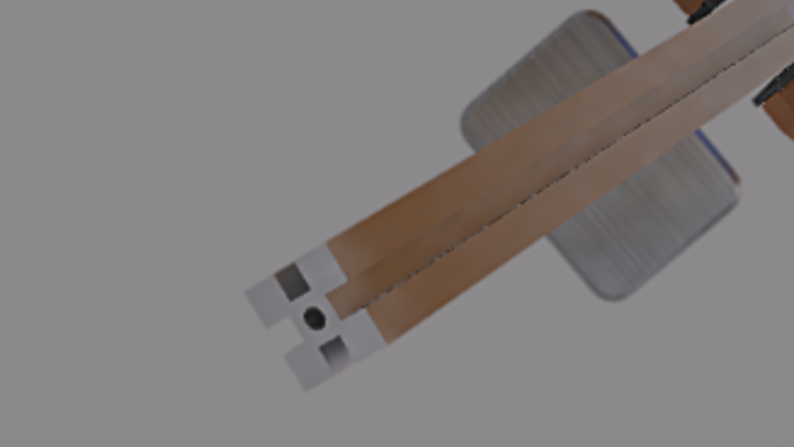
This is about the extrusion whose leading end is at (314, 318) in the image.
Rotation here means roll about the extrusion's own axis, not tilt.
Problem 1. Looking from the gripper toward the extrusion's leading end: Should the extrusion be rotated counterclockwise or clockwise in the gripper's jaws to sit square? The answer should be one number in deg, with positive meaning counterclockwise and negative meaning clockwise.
-8.6
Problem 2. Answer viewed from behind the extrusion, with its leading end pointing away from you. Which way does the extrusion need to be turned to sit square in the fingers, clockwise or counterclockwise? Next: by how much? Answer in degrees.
clockwise, 8.6°
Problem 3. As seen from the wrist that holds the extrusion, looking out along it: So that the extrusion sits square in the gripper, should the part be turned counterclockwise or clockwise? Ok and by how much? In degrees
clockwise, 8.6°
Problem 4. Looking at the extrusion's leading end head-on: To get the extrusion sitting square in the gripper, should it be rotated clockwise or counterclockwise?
counterclockwise
